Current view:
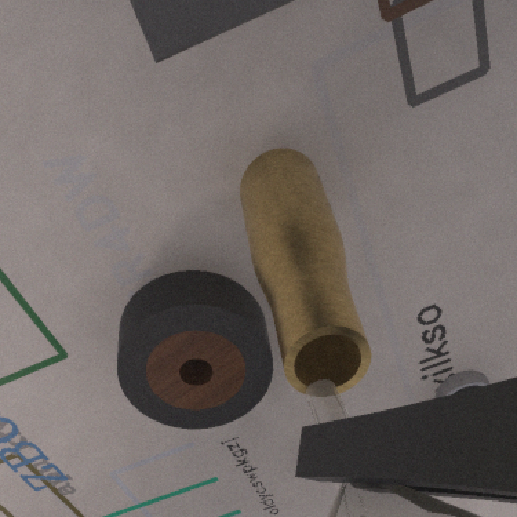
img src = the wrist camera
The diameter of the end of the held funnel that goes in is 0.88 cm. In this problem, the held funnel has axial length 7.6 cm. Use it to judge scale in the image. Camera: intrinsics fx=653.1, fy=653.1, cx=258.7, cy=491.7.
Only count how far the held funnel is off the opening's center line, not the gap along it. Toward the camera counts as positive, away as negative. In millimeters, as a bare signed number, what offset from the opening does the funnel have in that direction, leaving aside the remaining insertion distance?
-6.8

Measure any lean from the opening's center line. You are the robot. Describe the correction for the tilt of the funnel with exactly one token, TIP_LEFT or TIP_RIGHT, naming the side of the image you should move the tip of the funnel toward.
TIP_RIGHT

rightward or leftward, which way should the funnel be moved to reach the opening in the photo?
rightward

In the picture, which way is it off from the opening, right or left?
left

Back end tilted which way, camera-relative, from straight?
Away from the camera.
